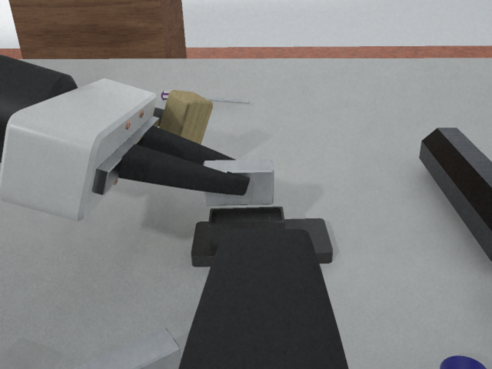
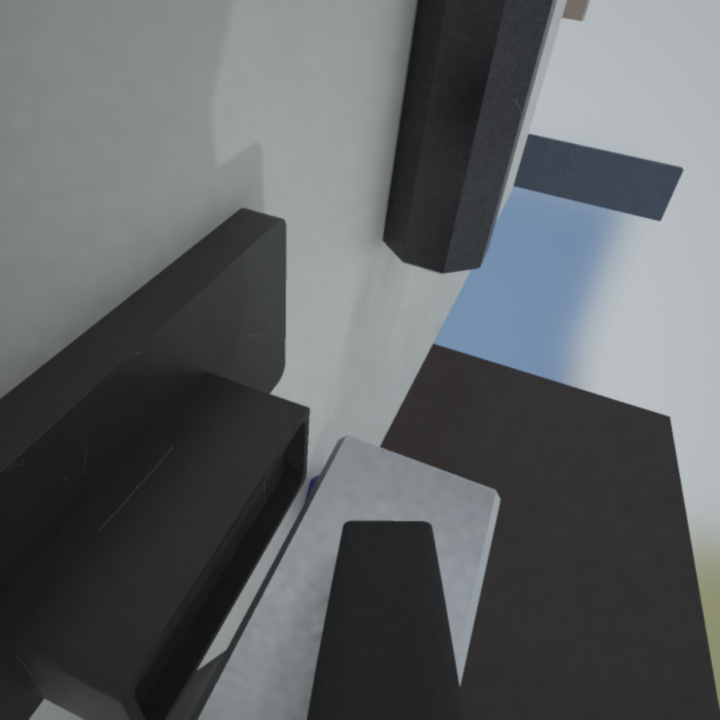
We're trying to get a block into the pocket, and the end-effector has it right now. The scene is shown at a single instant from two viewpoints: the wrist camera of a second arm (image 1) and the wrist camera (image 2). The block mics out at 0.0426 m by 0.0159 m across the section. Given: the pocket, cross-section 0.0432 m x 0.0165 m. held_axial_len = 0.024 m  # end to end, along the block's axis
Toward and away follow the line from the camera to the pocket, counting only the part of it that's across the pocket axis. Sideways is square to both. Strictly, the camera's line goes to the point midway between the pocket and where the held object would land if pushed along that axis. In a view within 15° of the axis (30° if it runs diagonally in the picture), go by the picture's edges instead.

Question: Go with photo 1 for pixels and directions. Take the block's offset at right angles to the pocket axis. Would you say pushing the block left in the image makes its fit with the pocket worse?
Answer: Yes
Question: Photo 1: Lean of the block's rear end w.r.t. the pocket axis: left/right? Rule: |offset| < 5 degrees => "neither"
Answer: neither
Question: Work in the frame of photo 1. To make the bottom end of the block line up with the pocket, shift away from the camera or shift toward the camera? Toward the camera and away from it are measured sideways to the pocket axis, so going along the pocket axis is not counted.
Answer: Toward
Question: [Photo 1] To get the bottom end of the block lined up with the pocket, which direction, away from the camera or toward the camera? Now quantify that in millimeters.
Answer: Toward, 6.3 mm
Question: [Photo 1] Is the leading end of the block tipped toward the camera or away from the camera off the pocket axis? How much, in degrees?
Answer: Away, 2.0 degrees
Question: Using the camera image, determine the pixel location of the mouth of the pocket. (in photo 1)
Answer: [246, 215]
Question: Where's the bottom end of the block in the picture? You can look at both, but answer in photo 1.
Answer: [239, 199]
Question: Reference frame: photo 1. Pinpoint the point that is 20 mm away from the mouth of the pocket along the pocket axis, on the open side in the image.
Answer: [245, 186]
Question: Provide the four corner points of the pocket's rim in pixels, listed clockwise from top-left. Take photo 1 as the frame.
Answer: [212, 209], [280, 207], [282, 221], [210, 223]
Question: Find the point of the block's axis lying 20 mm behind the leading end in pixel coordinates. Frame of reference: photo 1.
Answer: [238, 170]
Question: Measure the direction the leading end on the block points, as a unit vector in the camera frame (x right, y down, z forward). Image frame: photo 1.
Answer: [0.02, 0.88, 0.48]
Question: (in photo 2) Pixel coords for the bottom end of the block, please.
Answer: [274, 584]
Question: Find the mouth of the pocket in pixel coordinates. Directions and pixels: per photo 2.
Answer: [239, 557]
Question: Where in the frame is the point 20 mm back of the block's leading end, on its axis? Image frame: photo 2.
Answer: [425, 649]
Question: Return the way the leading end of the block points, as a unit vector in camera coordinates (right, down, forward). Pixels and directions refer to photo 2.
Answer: [-0.93, -0.32, 0.18]
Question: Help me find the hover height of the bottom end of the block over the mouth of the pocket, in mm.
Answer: 7.9 mm
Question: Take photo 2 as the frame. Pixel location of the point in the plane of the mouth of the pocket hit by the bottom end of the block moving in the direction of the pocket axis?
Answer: [219, 560]
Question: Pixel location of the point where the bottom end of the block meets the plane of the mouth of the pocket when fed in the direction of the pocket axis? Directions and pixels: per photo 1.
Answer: [239, 210]
